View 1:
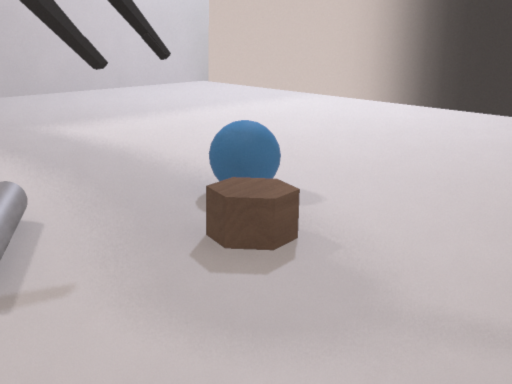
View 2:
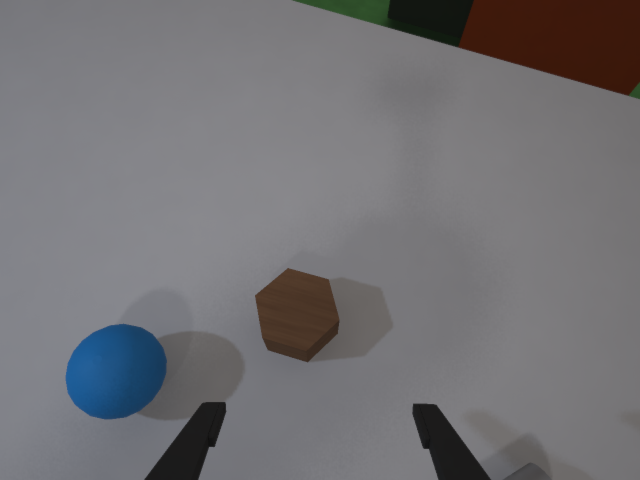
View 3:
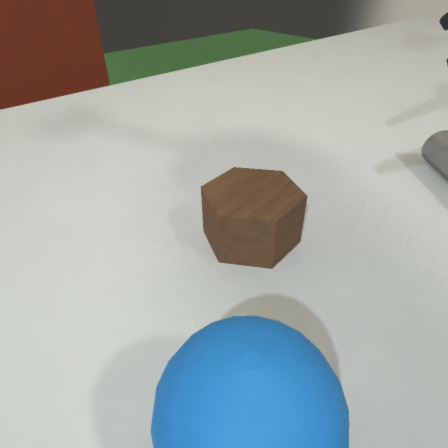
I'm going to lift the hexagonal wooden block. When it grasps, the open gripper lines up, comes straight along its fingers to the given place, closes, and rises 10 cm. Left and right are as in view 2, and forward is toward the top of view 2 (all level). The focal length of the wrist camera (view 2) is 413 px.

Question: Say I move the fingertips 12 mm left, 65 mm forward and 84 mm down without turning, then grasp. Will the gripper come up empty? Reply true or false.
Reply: false

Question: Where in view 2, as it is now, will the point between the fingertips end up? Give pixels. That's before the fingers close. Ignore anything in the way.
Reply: (299, 313)

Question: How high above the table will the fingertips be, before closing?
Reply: 15 mm
